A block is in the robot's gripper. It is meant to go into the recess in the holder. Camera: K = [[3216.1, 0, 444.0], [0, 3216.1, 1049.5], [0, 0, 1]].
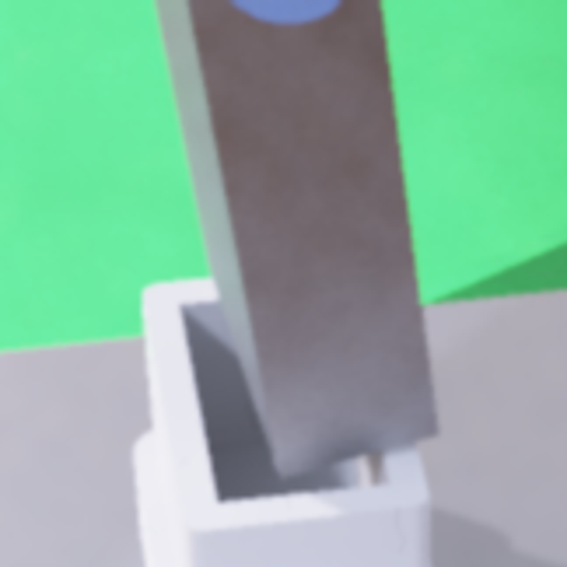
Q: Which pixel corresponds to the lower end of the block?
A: [322, 352]
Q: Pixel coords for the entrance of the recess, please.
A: [281, 391]
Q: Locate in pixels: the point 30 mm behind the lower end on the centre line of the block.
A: [275, 79]
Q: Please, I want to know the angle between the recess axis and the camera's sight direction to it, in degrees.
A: 50°
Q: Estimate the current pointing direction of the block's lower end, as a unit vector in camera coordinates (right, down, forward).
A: [0.09, 0.52, 0.85]
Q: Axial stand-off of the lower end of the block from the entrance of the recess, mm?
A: 2 mm
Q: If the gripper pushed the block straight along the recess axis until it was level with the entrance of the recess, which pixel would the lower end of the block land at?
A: [322, 372]
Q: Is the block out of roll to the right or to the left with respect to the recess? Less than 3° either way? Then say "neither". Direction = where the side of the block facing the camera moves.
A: Right
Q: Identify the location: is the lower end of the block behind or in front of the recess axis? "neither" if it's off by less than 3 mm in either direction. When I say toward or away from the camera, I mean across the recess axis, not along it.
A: neither
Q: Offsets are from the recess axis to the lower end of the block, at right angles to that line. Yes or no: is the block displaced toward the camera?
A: No
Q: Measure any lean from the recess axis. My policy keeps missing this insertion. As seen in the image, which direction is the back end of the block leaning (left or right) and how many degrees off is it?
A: Left, 6 degrees
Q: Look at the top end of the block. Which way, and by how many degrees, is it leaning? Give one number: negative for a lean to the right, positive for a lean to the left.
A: +6°
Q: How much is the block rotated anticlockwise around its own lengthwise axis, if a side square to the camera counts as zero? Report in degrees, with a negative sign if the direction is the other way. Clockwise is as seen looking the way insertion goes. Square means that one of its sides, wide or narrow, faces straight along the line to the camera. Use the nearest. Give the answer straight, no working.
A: 7
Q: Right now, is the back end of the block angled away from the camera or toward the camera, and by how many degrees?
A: Toward the camera, 7 degrees
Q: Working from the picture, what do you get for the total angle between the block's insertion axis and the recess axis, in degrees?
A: 9°
